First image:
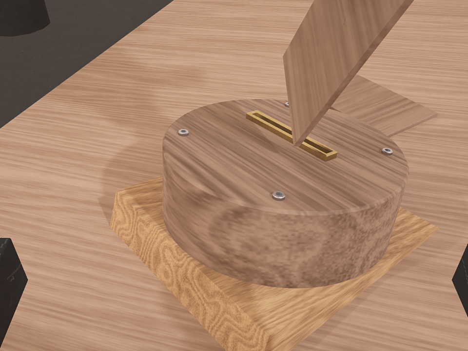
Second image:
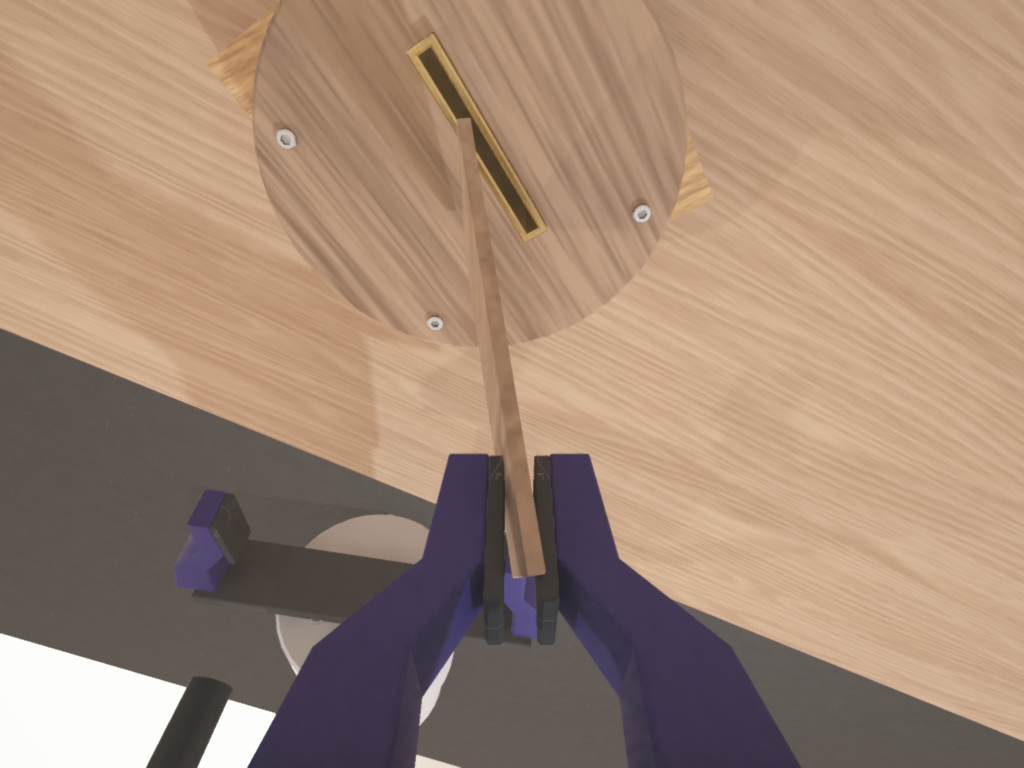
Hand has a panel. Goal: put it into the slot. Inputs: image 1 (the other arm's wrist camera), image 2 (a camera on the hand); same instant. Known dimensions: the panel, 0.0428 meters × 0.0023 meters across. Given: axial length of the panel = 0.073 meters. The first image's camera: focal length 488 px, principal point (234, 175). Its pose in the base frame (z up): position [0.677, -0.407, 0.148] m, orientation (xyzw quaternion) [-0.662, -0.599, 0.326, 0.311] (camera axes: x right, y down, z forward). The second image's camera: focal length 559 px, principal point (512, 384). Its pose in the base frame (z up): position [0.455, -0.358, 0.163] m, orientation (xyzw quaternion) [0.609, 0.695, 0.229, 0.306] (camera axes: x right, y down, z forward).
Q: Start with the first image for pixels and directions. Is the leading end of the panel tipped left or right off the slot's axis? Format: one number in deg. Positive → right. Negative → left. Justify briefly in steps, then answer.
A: Leading end at (290, 99)
30 mm back along its center line: (324, 46)
If it were straight, that would be at (301, 20)
The difference has a component of 26.2 px right
At about 2.91 px/mm, that's 26.2 / 2.91 = 9.0 mm
Its back end leans asin(9.0 / 30) = 17° that way, so its leading end points left
Final answer: -17

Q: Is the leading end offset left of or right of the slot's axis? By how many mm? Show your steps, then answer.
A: Leading end at (290, 99), slot at (288, 130)
Gap along the axis ≈ 15.6 mm
Pushed straight in, it lands at (285, 136)
Its miss has a component of 2.9 px left
Scale that way ≈ 2.46 px/mm
Offset = 2.9 / 2.46 = 1.2 mm
Final answer: 1.2 mm left

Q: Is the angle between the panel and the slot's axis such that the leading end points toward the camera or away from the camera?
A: Away

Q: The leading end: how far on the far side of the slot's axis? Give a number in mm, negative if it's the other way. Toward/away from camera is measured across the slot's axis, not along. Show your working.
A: The first image: leading end at (290, 99), slot at (288, 130)
The second image: leading end at (467, 200), slot at (483, 150)
Let g be the gap along the axis, d the offset away from the first image's camera, and s the offset to the right in the first image
s ≈ -1.2 mm
In the first image it looks 11.9 mm out along the axis: 0.91 g + 0.41 d = 11.9
In the second image it looks 9.7 mm out along the axis: 0.29 g - 0.95 d + 0.13 s = 9.7
Solving: g = 15.6 mm, d = -5.6 mm
Final answer: -5.6

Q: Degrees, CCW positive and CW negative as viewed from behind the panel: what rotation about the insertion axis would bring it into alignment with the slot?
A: 31°
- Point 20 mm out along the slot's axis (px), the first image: (295, 84)
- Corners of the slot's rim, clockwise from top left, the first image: (251, 113), (256, 111), (331, 150), (326, 152)
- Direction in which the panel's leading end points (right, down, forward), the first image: [-0.29, 0.46, 0.84]
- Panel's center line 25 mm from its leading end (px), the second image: (484, 309)
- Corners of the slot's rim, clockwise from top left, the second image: (417, 56), (430, 47), (538, 228), (526, 235)
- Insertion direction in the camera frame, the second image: [0.00, -0.63, 0.77]
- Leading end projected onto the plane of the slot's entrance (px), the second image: (471, 173)

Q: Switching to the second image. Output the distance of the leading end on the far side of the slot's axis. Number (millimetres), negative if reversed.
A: 5.4

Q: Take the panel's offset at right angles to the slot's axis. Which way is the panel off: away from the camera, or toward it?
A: away
